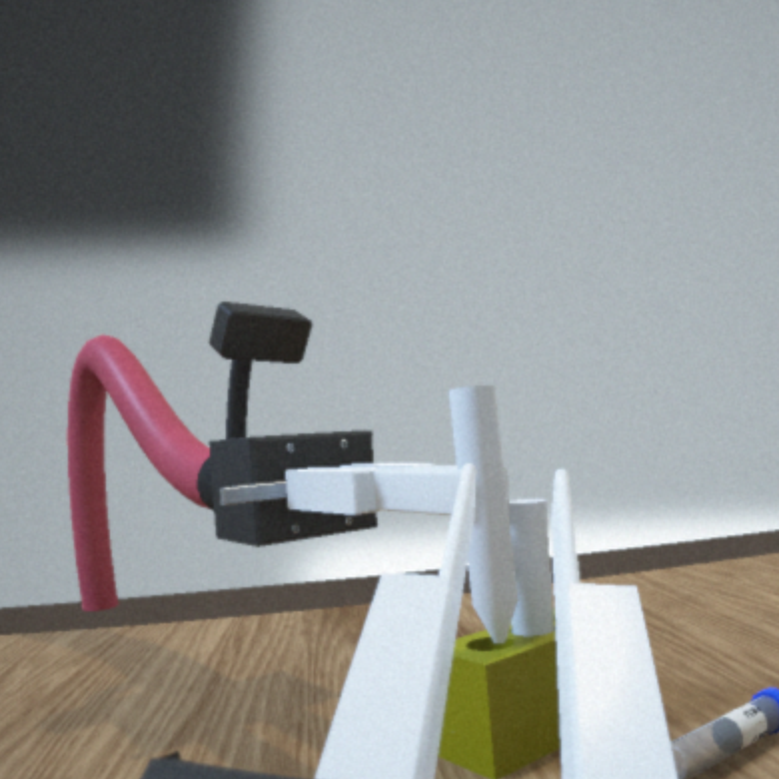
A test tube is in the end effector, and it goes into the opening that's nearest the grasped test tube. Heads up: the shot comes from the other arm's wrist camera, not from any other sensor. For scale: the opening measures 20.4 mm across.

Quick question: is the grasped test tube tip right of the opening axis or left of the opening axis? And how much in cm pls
right, 0.41 cm

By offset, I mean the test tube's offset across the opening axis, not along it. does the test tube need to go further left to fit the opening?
yes

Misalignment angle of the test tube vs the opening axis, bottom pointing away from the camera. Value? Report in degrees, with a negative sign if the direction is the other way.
-2

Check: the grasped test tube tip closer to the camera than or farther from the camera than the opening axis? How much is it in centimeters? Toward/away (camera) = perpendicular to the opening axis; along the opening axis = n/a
Can't tell exactly from this view: probably between 1.30 cm closer and 0.00 cm. I'd look again from closer, or from another side.

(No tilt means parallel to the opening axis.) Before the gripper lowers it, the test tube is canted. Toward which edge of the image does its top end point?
Left

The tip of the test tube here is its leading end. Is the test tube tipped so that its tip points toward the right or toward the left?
Its tip points toward the right.
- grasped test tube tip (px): (499, 641)
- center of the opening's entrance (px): (490, 643)
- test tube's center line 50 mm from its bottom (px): (486, 521)
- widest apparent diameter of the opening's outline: 49 px
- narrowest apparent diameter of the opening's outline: 14 px
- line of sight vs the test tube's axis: 76 deg
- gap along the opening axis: 0.16 cm
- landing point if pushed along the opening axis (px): (500, 645)
